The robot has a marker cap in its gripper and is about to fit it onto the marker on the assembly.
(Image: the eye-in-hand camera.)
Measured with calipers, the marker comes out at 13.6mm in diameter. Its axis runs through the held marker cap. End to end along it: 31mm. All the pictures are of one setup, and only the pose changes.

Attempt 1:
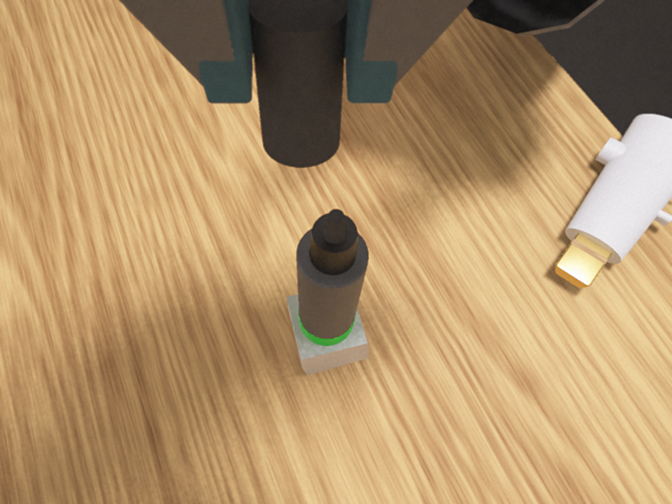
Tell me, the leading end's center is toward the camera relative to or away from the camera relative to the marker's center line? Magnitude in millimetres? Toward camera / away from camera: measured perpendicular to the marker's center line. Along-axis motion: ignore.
7.6 mm away
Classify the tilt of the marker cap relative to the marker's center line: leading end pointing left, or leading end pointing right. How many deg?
1 deg right
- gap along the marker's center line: 19.3 mm

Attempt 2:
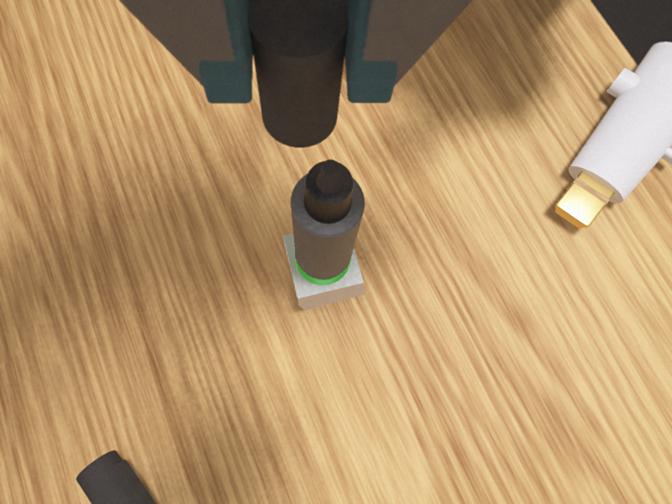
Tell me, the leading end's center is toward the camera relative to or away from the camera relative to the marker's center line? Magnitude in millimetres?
8.0 mm away
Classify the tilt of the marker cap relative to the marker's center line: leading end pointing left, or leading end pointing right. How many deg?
1 deg left
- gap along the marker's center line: 9.9 mm

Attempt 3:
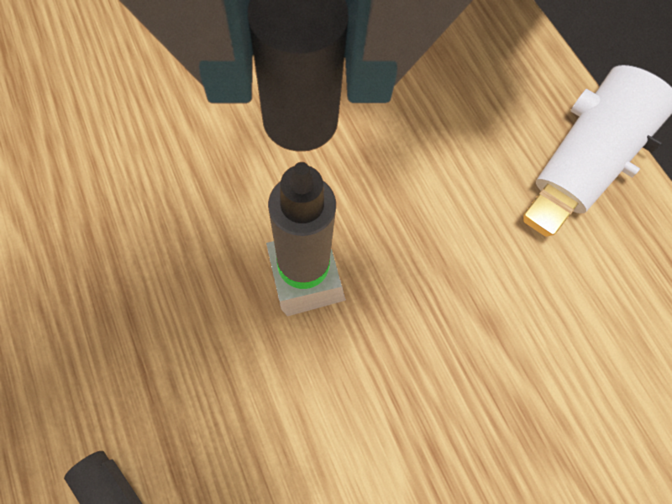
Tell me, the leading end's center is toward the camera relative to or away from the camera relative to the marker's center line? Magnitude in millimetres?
0.0 mm
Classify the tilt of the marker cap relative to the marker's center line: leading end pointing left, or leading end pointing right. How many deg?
0 deg
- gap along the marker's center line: 22.6 mm

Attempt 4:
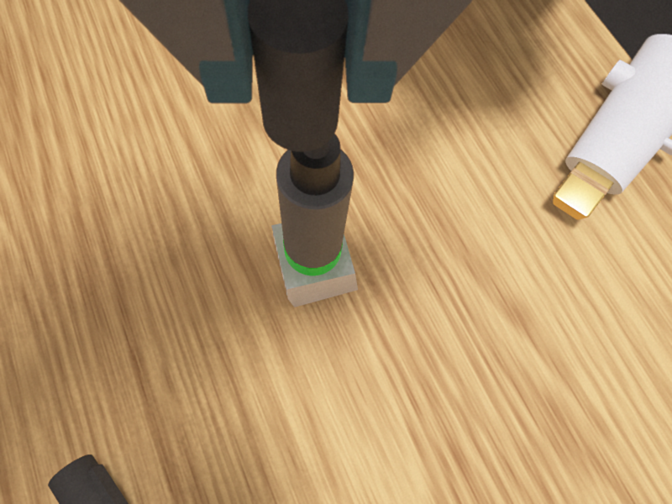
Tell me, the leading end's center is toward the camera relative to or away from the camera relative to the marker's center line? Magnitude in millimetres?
1.0 mm away
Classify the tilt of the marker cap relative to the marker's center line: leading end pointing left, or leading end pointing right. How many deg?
0 deg
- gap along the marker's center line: 1.2 mm

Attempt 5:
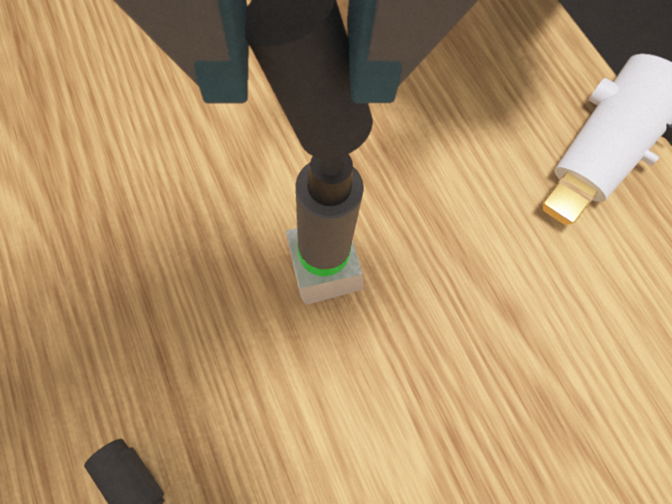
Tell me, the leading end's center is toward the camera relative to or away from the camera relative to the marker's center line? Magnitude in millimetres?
7.6 mm toward
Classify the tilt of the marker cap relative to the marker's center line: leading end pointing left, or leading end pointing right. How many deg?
19 deg right
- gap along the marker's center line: 21.1 mm

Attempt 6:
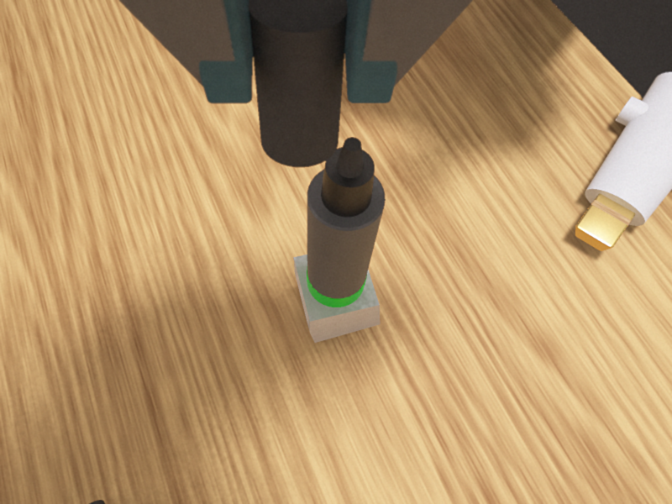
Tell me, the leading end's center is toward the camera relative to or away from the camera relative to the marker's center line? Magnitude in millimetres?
1.9 mm toward
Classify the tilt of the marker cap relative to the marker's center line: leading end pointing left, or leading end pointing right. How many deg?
0 deg
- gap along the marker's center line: 2.7 mm

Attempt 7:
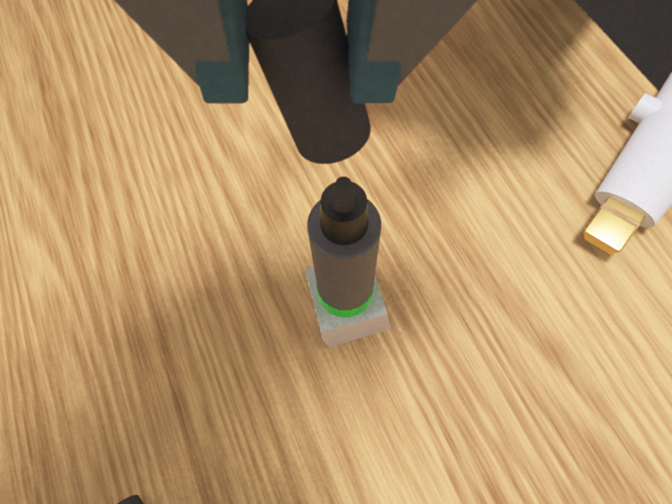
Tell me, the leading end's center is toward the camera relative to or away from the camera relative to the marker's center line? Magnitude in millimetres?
4.3 mm away
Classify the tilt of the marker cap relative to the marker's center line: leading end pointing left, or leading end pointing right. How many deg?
13 deg right
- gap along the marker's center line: 13.5 mm

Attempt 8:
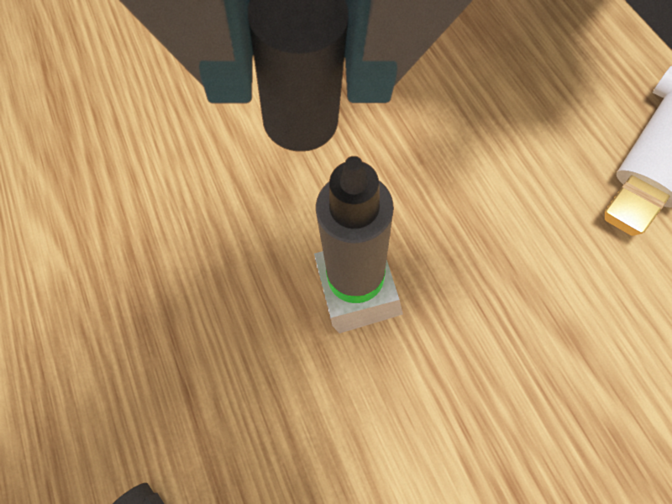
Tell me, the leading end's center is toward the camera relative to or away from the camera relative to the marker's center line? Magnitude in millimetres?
9.8 mm away
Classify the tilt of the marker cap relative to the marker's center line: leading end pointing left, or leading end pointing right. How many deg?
5 deg left
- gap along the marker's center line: 5.0 mm
